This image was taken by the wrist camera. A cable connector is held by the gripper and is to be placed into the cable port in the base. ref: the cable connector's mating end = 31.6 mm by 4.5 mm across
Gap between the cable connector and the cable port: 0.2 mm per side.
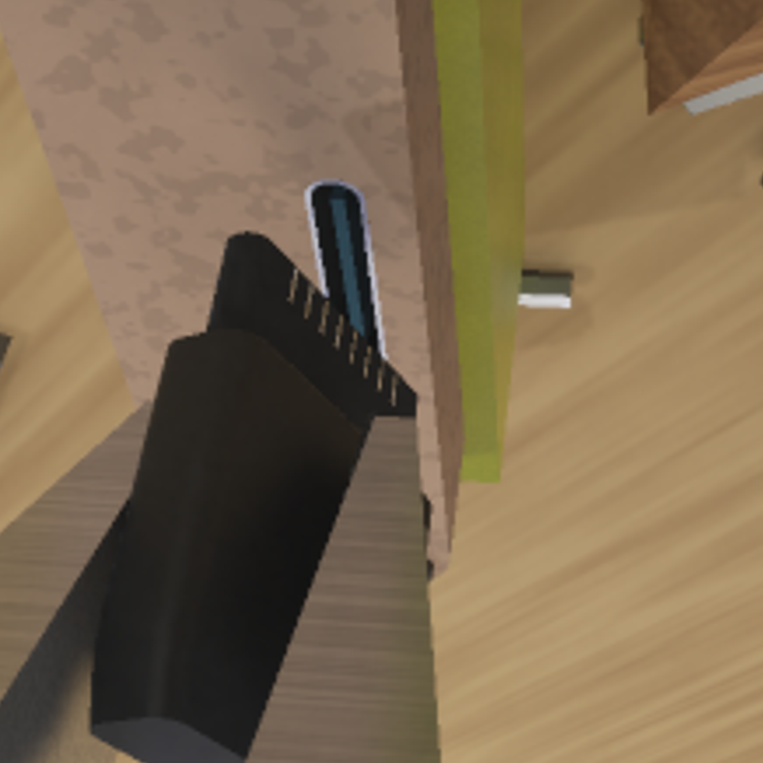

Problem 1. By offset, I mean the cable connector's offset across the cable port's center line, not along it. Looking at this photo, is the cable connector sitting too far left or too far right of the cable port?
It's sitting too far left.
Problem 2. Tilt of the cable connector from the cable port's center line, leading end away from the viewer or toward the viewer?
Toward
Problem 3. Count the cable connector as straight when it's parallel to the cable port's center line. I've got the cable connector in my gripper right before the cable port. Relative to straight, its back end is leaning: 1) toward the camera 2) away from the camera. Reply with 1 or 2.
2
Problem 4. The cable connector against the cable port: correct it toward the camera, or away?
away
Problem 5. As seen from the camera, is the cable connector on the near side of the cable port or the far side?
near
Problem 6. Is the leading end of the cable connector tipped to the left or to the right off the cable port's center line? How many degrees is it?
Left, 1.3 degrees
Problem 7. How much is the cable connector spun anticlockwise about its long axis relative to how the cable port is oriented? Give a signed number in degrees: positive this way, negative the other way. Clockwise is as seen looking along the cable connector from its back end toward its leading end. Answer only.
24.0
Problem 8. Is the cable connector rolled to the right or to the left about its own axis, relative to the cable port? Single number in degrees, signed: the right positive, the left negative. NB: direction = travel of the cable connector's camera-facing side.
-24.0
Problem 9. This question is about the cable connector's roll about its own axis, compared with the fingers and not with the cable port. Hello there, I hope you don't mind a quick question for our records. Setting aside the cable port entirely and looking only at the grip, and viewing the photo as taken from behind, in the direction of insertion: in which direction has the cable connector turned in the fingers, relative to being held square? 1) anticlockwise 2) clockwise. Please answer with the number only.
1
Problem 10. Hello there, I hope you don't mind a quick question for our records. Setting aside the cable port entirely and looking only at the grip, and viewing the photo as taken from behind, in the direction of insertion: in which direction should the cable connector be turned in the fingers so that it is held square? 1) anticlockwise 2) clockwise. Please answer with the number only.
2
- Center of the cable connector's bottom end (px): [328, 323]
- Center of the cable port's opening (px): [348, 283]
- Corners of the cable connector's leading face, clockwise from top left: [219, 238], [262, 228], [424, 398], [385, 405]
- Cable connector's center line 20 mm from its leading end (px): [295, 516]
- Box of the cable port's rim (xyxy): [308, 184, 382, 368]
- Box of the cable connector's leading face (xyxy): [219, 228, 424, 405]
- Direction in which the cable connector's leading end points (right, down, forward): [0.03, -0.76, 0.64]
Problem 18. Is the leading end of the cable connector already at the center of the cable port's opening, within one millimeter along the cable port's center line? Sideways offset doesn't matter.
No
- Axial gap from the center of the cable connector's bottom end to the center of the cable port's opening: 10.9 mm
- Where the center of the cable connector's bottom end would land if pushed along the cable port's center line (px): [346, 235]
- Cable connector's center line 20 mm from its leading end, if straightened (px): [290, 512]
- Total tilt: 2.4 degrees
